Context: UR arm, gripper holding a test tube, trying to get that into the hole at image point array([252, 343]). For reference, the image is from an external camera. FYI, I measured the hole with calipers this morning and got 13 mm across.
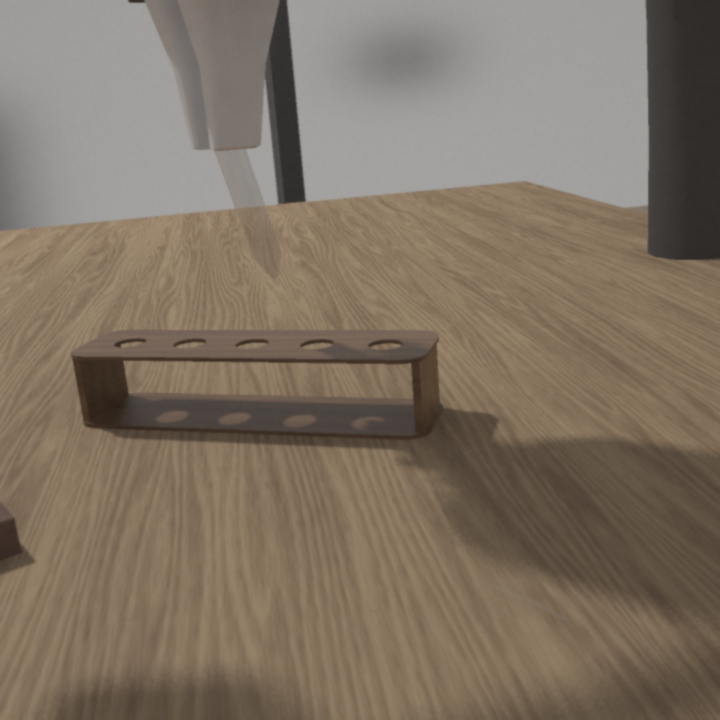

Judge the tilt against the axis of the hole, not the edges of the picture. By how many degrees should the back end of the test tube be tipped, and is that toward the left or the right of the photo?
12.7°, toward the right.
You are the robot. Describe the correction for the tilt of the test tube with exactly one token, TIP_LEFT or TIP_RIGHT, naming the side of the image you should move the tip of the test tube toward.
TIP_LEFT
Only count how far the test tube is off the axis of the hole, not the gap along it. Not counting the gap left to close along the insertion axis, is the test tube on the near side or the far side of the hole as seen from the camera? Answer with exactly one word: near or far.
far
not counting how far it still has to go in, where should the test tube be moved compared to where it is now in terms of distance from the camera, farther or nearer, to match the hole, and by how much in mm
nearer, 5 mm
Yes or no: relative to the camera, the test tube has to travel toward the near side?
Yes
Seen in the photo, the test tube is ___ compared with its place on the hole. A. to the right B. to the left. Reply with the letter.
A
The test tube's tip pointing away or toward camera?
away
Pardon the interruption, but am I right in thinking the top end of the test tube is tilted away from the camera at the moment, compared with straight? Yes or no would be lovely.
No
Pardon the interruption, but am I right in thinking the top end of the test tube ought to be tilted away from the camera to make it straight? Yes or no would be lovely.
Yes
